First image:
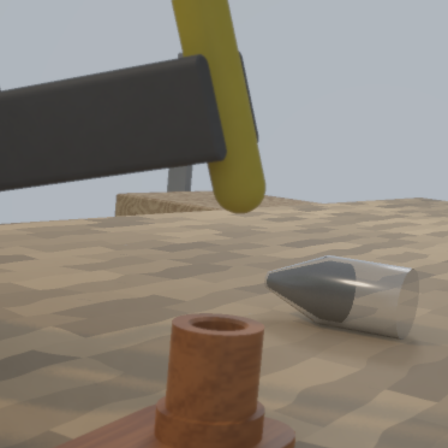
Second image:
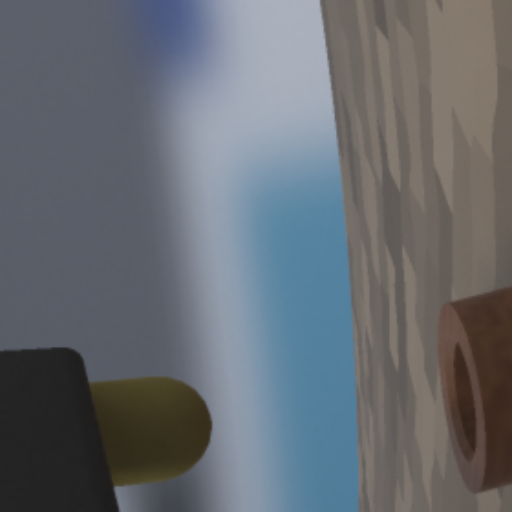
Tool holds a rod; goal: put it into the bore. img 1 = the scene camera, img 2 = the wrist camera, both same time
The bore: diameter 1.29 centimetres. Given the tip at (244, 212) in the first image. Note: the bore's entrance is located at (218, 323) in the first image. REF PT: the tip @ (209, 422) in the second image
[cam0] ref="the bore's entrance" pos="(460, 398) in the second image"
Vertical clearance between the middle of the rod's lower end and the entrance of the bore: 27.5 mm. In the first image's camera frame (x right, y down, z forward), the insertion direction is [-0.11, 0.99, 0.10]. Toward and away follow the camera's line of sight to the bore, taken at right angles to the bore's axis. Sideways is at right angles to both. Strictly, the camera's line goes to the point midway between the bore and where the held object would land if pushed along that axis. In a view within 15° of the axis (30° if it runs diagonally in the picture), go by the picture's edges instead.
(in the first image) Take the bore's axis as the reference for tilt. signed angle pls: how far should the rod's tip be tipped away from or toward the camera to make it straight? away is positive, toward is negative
-4°
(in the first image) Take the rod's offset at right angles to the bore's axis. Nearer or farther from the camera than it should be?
nearer
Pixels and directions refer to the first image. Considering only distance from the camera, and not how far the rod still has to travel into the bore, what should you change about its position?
Move it farther from the camera
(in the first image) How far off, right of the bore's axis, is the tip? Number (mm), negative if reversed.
3.8
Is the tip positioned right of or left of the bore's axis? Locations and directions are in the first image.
right
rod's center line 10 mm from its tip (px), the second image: (120, 432)
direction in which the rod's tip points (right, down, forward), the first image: [0.17, 0.96, 0.21]
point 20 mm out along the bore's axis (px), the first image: (226, 241)
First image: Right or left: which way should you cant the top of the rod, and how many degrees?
Right, 17 degrees
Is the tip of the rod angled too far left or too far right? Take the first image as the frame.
Too far right
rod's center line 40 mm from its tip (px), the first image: (208, 41)
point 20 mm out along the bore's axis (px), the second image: (278, 436)
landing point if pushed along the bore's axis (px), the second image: (451, 375)
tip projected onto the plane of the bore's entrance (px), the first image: (234, 326)
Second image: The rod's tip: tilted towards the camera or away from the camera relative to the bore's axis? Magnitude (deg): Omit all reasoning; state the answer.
away, 17 deg
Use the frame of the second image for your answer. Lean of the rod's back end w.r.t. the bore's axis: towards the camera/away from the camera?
towards
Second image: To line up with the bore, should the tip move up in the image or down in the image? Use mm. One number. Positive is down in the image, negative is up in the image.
2.8
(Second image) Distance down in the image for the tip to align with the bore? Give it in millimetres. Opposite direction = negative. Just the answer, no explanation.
2.8
